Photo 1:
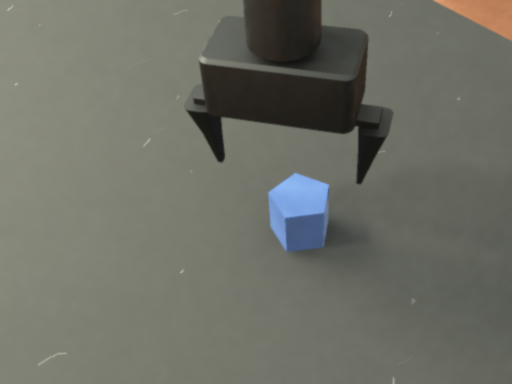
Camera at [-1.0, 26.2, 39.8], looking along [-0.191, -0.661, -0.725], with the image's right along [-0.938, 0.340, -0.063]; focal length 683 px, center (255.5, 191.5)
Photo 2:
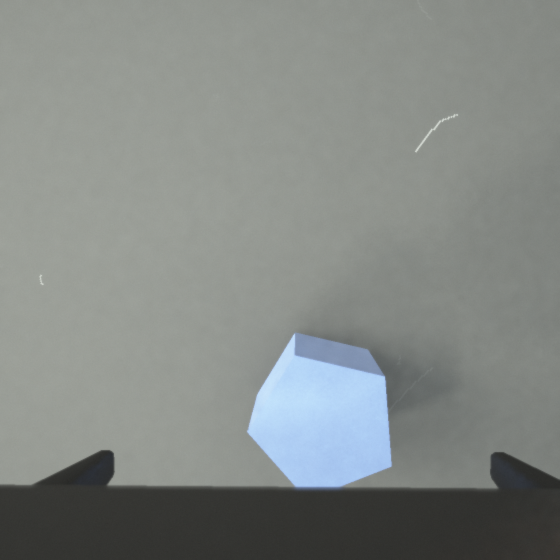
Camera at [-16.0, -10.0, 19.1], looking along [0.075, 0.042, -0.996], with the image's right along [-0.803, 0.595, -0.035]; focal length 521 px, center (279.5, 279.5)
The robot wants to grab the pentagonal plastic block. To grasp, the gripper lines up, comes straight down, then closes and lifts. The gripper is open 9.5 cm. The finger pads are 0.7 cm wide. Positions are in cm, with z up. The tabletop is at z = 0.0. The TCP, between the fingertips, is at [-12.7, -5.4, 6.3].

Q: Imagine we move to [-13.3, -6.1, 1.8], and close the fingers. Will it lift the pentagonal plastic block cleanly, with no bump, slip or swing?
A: Yes

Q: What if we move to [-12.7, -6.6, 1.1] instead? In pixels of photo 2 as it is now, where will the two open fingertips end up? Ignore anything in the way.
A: [146, 374] and [416, 374]

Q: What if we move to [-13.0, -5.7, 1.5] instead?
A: [166, 392] and [442, 392]
